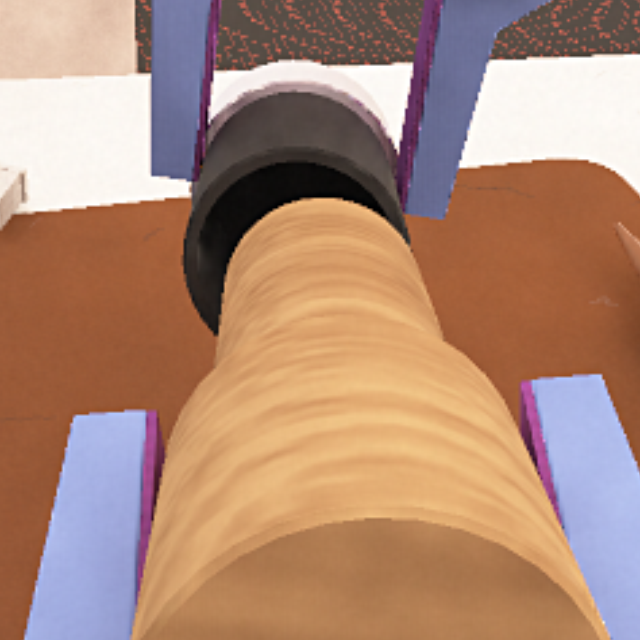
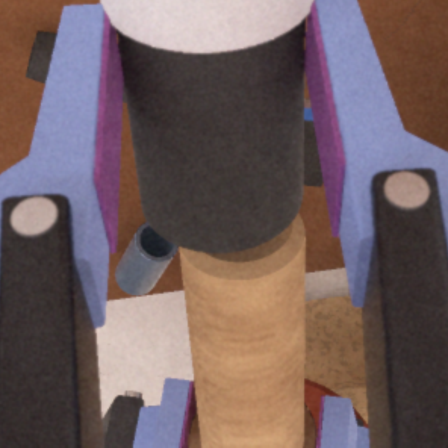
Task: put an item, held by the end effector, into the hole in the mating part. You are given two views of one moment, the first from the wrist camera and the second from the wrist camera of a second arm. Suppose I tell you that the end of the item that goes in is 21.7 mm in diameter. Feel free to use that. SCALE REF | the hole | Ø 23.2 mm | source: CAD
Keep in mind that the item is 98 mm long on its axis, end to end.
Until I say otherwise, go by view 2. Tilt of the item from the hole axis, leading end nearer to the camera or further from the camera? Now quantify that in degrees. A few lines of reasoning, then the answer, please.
Leading end at (241, 223)
50 mm back along its center line: (250, 403)
If it were straight, that would be at (248, 395)
The difference has a component of 8.2 px nearer to the camera
At about 4.41 px/mm, that's 8.2 / 4.41 = 1.9 mm
Its back end leans asin(1.9 / 50) = 2° that way, so its leading end points further from the camera
=> Further, 2°
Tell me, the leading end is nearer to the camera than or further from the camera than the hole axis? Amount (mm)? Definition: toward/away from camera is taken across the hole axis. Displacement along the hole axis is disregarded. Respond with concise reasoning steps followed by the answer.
View 2: leading end at (241, 223), hole at (222, 193)
View 1: leading end at (323, 292), hole at (298, 262)
Let g be the gap along the axis, d the offset away from view 2's camera, and s the offset to the right in view 2
s ≈ 2.9 mm
In view 2 it looks 5.3 mm out along the axis: 0.72 g - 0.7 d + 0.01 s = 5.3
In view 1 it looks 3.3 mm out along the axis: 0.26 g + 0.96 d + 0.13 s = 3.3
Solving: g = 8.1 mm, d = 0.8 mm
=> Further, 0.8 mm
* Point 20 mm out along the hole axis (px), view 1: (298, 312)
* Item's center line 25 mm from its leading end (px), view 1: (330, 355)
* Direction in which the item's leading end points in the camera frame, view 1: [-0.10, -0.36, 0.93]
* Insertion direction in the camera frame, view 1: [-0.08, -0.40, 0.91]
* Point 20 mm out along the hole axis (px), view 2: (227, 275)
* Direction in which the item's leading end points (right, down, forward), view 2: [-0.02, -0.82, -0.57]
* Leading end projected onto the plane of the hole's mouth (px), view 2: (239, 188)
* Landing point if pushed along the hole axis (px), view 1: (321, 272)
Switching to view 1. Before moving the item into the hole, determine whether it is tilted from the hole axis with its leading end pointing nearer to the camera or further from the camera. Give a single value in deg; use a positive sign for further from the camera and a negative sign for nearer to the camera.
2
